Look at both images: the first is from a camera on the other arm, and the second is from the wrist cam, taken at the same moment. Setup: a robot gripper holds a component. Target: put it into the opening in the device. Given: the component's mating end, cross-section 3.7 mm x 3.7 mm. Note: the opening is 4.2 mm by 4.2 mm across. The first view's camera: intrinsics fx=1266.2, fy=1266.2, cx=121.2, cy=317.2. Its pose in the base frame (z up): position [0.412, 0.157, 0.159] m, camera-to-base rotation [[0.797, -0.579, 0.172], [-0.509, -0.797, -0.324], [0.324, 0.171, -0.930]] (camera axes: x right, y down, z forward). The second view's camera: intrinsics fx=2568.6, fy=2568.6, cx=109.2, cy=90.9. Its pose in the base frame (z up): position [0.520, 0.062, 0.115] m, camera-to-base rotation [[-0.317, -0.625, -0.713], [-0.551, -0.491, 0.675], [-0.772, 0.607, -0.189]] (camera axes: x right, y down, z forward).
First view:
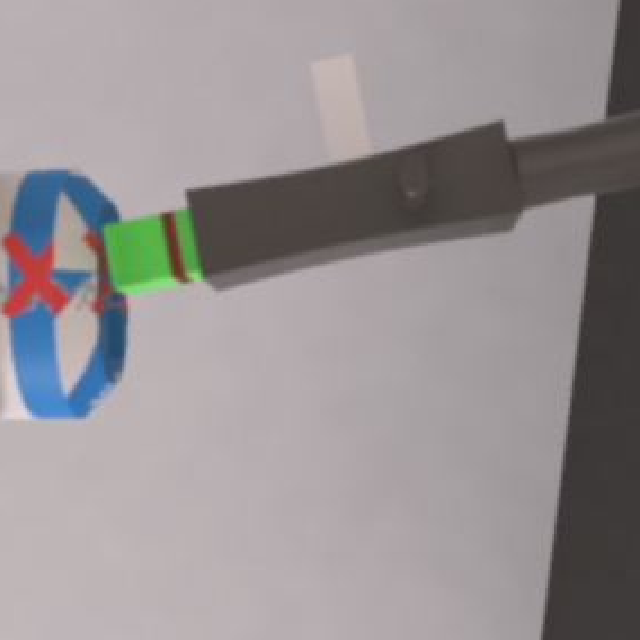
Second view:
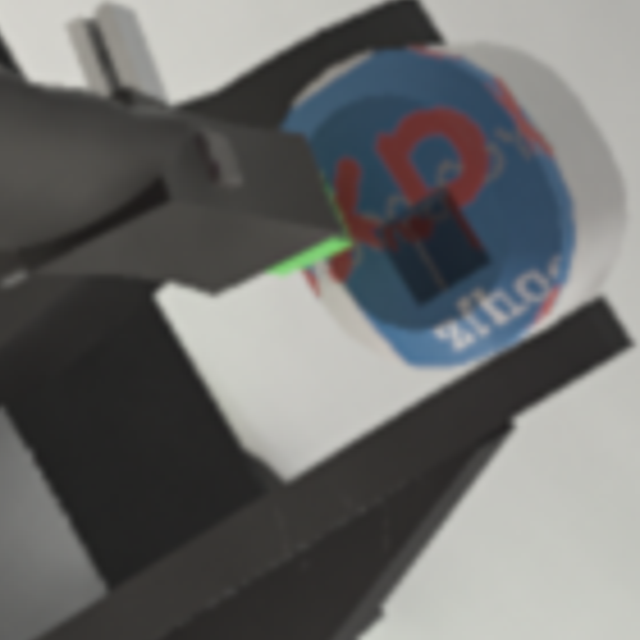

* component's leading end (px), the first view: (114, 261)
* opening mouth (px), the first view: (115, 327)
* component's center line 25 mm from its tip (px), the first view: (552, 168)
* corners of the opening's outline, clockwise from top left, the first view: (107, 293), (121, 292), (123, 359), (108, 363)
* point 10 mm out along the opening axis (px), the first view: (276, 324)
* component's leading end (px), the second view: (305, 224)
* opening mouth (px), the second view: (431, 246)
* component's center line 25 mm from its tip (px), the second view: (47, 174)
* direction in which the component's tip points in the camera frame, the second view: [0.47, 0.12, 0.88]
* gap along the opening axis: 1 mm
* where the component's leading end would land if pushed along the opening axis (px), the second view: (312, 222)
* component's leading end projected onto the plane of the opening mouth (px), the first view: (97, 262)
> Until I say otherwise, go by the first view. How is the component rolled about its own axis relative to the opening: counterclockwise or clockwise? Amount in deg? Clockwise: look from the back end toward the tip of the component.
clockwise, 6°
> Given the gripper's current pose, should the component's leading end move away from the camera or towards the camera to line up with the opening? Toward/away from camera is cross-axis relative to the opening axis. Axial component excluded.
away
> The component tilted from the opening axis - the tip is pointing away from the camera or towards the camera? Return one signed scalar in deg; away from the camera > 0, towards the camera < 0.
-1
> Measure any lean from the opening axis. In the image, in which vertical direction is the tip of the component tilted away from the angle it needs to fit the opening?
Down
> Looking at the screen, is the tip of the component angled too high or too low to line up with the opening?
Too low
